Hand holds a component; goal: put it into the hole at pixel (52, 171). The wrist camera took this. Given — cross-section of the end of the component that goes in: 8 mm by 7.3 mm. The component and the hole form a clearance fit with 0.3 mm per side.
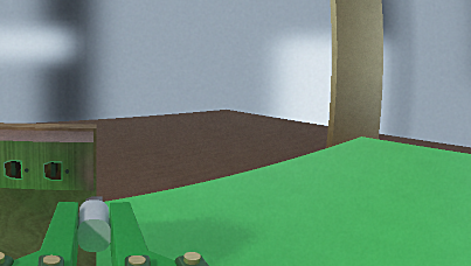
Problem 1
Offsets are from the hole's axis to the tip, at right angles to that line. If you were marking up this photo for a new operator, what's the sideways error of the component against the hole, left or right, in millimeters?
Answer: Right, 21.3 mm
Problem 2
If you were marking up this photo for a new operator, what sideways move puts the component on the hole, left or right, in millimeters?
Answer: Left, 21.3 mm
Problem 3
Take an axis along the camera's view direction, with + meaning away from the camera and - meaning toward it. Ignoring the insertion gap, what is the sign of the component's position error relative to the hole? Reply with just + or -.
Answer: +
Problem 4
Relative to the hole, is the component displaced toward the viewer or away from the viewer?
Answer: Away from the viewer
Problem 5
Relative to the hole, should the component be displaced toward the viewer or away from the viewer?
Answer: Toward the viewer
